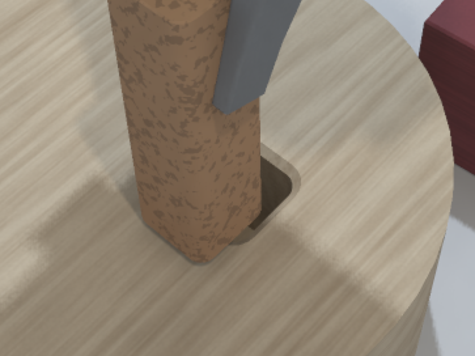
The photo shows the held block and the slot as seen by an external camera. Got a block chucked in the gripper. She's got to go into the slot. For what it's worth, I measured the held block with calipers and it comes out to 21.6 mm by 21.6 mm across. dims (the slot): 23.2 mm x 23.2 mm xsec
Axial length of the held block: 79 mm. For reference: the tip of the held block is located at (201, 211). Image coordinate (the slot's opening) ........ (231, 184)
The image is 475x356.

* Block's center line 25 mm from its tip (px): (196, 146)
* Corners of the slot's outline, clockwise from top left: (162, 188), (229, 127), (300, 180), (234, 245)
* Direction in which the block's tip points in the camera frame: [-0.04, 0.67, 0.74]
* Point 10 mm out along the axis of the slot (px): (230, 160)
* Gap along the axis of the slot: 1.9 mm
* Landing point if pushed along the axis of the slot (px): (202, 215)
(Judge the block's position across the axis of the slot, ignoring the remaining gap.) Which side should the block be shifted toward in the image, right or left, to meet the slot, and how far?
Right, 7.5 mm
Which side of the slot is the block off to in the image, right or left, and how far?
Left, 7.5 mm
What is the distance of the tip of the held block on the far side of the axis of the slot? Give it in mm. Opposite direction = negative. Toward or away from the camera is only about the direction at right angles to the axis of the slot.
-8.0
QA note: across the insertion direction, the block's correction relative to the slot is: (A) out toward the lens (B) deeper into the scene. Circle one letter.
B
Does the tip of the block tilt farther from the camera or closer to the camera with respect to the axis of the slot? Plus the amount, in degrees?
2° closer
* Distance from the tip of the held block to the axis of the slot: 10.9 mm
